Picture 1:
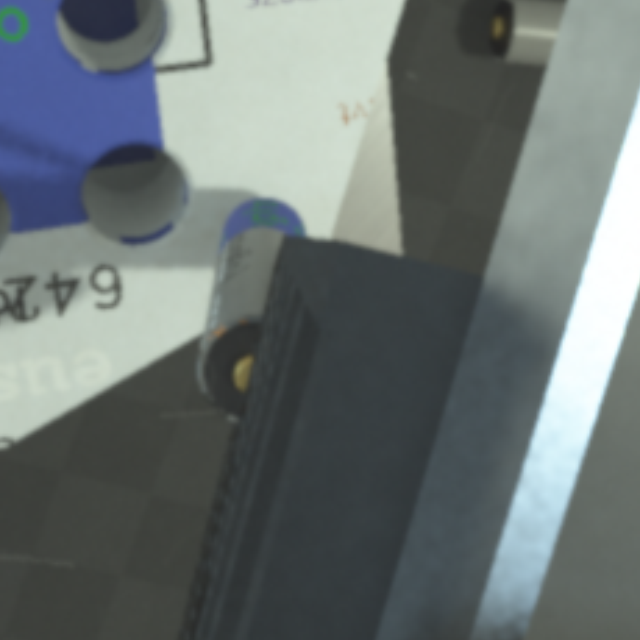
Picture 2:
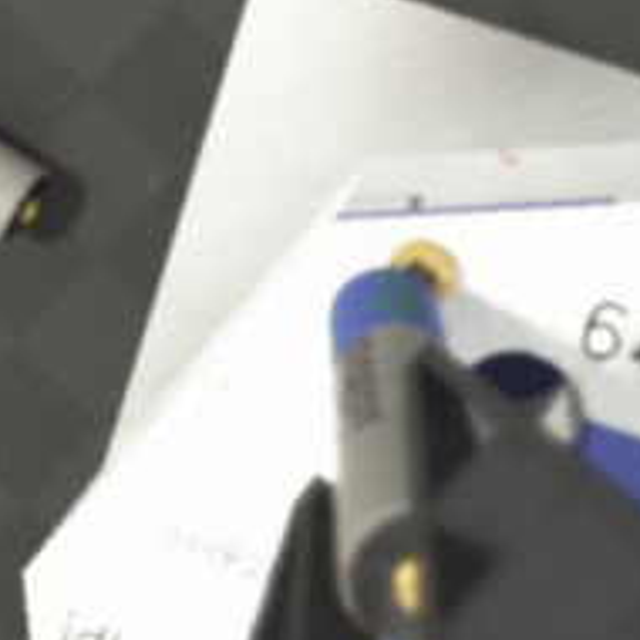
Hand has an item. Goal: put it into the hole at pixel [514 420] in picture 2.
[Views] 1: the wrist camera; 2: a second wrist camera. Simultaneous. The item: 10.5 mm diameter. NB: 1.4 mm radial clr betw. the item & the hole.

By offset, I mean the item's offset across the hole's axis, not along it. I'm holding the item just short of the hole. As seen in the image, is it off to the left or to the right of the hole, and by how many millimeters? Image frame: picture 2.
To the left, 14 mm

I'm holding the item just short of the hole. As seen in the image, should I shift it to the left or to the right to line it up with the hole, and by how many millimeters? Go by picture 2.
To the right, 14 mm

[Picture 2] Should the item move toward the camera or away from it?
away

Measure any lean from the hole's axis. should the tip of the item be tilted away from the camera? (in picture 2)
yes

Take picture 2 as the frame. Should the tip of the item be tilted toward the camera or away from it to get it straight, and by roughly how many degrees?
Away from the camera, 5°

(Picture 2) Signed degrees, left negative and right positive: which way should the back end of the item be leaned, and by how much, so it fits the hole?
-9°

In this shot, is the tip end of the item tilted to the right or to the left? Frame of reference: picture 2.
It's tilted to the left.
